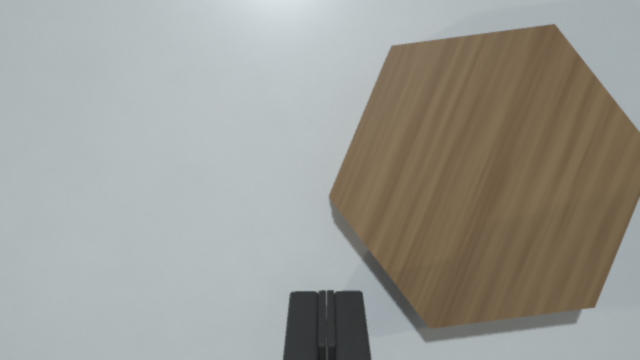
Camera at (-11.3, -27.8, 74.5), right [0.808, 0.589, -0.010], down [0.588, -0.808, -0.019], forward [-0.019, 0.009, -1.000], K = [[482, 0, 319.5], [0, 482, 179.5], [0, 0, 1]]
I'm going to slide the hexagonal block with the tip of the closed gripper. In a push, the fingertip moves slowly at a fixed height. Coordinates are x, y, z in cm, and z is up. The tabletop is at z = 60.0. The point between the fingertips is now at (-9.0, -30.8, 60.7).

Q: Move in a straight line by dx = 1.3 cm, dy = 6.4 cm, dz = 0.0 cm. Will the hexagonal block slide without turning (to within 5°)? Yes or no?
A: Yes

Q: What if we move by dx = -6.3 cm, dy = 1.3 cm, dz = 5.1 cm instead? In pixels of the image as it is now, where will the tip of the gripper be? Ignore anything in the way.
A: (90, 130)
